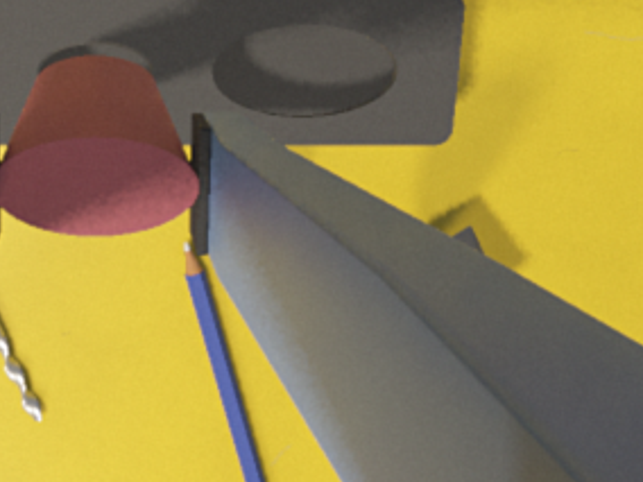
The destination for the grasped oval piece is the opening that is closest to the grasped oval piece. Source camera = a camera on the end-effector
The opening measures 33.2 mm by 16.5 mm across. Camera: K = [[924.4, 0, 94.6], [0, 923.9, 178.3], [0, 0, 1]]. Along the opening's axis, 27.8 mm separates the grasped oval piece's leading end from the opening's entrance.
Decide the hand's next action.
It's lined up and straight, so guide it straight in.
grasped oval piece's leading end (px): [95, 85]
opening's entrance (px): [95, 71]
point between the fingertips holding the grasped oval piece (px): [95, 172]
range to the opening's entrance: 28.2 cm
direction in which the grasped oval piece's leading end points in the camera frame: [0.00, -0.25, 0.97]
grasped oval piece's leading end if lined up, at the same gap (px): [95, 85]
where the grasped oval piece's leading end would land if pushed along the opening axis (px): [95, 71]
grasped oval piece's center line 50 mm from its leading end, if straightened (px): [95, 118]
